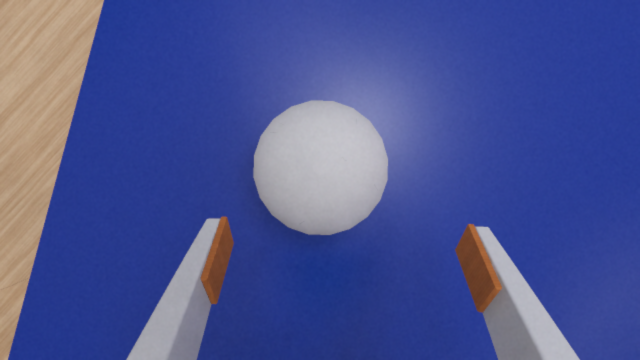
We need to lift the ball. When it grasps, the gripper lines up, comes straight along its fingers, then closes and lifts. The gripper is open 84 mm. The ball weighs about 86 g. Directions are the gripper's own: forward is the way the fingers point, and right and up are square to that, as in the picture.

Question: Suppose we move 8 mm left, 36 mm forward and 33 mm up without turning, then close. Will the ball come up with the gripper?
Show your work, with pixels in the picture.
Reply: Open fingertips: [218, 99] and [438, 106]
Their height above the table: 66 mm
Way in: clear.
Between the pads: nothing. They close 2 mm to the side of it.
Answer: No.
